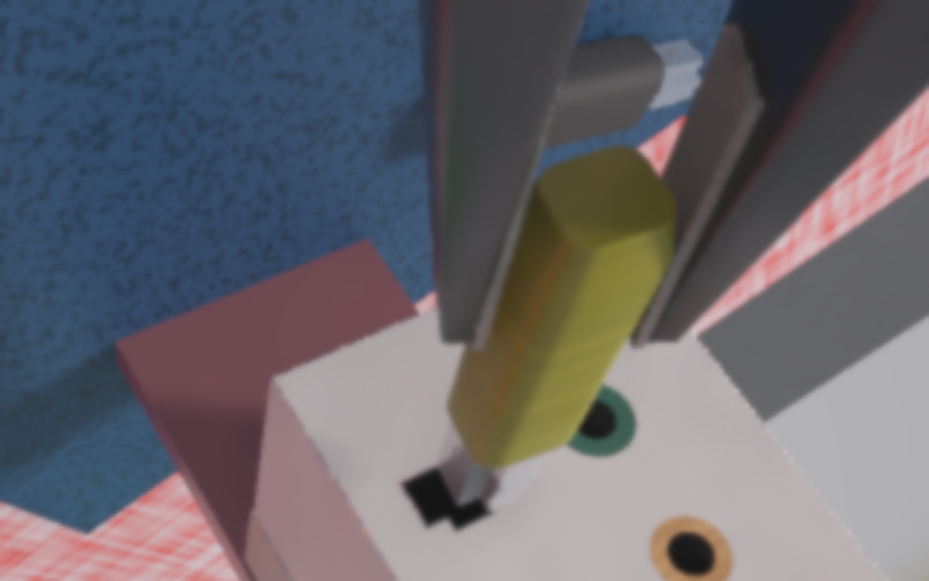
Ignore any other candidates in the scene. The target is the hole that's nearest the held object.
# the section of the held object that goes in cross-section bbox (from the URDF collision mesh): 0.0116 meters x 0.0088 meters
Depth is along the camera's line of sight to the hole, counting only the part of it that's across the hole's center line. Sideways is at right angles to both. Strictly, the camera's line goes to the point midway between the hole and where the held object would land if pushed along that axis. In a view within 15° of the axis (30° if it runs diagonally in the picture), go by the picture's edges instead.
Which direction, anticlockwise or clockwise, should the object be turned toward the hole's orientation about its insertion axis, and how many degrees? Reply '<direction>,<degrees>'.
anticlockwise,7

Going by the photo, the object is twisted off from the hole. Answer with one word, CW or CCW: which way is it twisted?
CW

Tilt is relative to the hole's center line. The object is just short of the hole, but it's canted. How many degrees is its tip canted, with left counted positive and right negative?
-2°

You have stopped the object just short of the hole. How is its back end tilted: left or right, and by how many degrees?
Left, 2°

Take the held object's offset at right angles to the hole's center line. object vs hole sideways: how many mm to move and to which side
3.2 mm, left

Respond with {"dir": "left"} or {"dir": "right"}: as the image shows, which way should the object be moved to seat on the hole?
{"dir": "left"}

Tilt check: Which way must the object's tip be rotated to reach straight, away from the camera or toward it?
The tip must be rotated 3° toward the camera.
